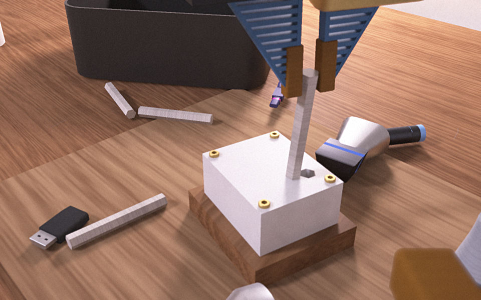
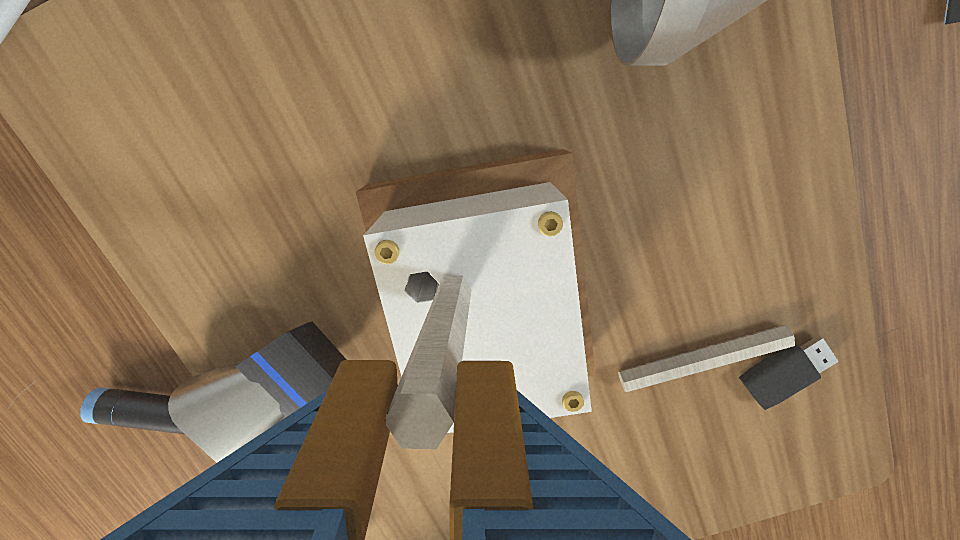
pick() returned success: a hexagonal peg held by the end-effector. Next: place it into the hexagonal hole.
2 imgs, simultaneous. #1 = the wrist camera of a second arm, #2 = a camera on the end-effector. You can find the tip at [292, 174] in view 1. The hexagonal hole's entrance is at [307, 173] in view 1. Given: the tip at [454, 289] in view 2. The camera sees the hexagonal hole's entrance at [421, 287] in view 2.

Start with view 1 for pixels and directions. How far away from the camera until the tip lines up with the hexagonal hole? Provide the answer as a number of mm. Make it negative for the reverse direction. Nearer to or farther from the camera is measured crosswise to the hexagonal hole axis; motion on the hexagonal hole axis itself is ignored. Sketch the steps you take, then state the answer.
View 1: tip at [292, 174], hexagonal hole at [307, 173]
View 2: tip at [454, 289], hexagonal hole at [421, 287]
Let g be the gap along the axis, d the offset away from view 1's camera, and s the offset to the right in view 1
s ≈ -8.4 mm
In view 1 it looks -1.8 mm out along the axis: 0.82 g + 0.57 d + 0.01 s = -1.8
In view 2 it looks -1.9 mm out along the axis: 0.39 g + 0.91 d - 0.17 s = -1.9
Solving: g = 0.6 mm, d = -3.9 mm
Final answer: 3.9
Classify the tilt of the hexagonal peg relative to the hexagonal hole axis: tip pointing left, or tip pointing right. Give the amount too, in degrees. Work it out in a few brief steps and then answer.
Tip at [292, 174]
50 mm back along its center line: [304, 102]
If it were straight, that would be at [297, 97]
The difference has a component of 7.3 px right
At about 1.92 px/mm, that's 7.3 / 1.92 = 3.8 mm
Its rear end leans asin(3.8 / 50) = 4° that way, so its tip points left
Final answer: Left, 4°
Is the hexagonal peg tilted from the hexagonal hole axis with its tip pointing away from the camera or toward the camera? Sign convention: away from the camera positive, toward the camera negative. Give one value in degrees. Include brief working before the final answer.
If it were straight, the hexagonal peg would be seen about 55° from end-on
It's seen about 50° from end-on
Its rear end leans 55 - 50 = 5° toward the camera, so its tip points away from the camera
Final answer: 5
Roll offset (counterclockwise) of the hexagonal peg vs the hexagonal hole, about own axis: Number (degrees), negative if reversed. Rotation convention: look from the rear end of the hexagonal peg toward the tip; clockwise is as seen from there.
-11
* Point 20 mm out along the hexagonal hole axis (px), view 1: [309, 144]
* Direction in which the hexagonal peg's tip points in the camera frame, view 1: [-0.06, 0.78, 0.62]
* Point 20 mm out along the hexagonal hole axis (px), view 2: [412, 317]
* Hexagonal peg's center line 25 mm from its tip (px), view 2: [446, 318]
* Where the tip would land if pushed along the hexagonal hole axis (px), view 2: [454, 289]
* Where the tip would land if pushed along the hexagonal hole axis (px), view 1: [292, 175]
